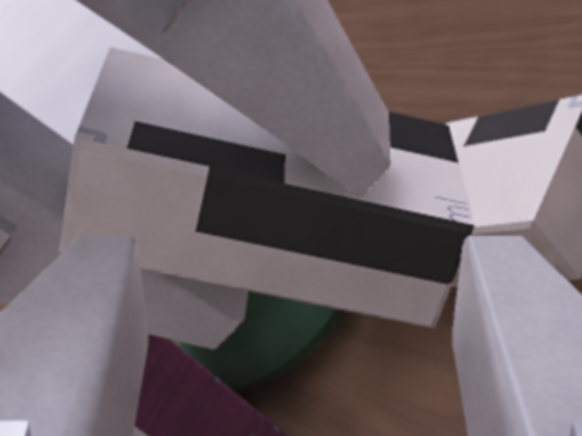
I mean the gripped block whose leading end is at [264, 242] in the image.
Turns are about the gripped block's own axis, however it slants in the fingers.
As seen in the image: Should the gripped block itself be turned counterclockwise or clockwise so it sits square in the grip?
Clockwise
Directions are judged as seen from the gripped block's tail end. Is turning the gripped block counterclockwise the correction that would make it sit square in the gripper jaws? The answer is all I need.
Yes
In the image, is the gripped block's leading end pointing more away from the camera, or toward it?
Toward
